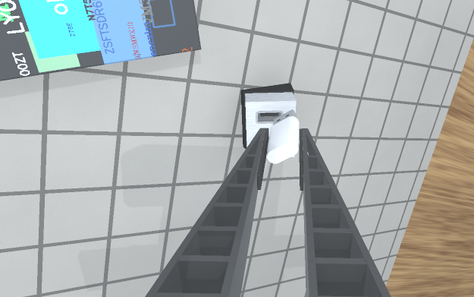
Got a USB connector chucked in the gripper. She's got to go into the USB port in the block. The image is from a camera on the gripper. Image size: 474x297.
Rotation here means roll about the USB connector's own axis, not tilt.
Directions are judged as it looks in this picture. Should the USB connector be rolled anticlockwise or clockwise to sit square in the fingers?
Clockwise
